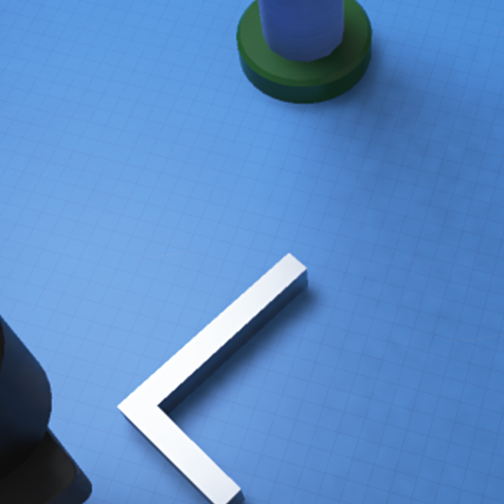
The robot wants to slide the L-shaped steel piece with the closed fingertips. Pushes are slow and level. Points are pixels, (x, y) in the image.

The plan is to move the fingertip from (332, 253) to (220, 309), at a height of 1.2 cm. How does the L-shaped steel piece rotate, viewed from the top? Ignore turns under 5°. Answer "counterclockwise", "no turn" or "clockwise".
counterclockwise
